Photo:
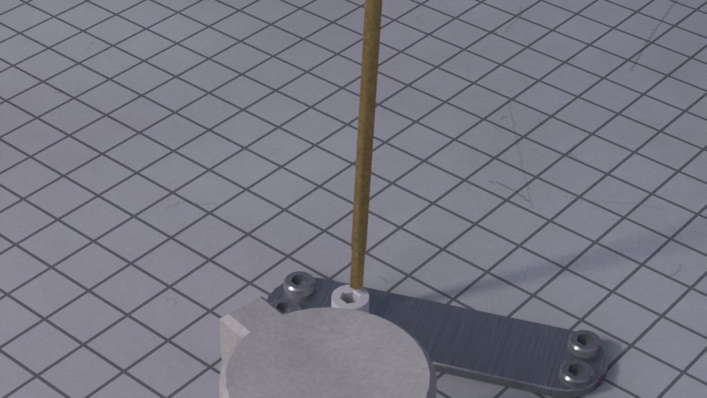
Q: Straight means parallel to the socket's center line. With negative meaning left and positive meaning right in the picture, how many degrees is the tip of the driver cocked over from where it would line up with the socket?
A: -2°

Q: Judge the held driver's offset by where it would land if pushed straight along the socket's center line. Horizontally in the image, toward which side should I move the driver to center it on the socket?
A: The left.

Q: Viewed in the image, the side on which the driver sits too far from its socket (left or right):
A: Right

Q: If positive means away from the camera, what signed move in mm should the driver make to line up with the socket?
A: -2 mm

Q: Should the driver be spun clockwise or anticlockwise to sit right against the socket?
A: clockwise
